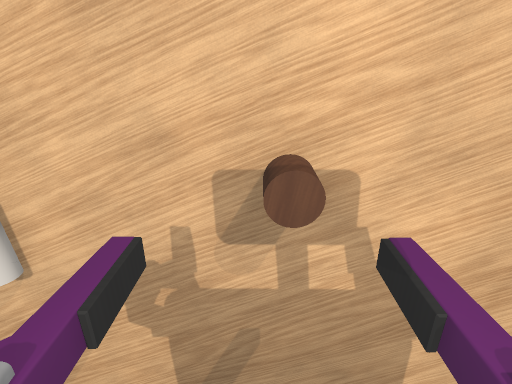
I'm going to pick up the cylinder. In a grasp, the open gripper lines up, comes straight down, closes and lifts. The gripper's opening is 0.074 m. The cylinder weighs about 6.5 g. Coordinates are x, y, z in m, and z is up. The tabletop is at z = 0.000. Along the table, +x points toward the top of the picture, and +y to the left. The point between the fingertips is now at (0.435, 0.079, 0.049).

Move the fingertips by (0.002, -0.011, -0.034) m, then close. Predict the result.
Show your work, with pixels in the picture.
Open fingertips: (198, 204) and (375, 204)
Their height above the table: 0.015 m
Way in: clear.
The fingers overlap it by 0.009 m from their tips.
Width at the pads: 0.023 m
Once gripped, the pads press on it about 5° from head-on.
Weight: about 6.5 g
Center of mass: (291, 189), 0.006 m horizontally from the middle of where it's gripped
The pads can hold that.
Answer: It's held firmly, and lifts cleanly.
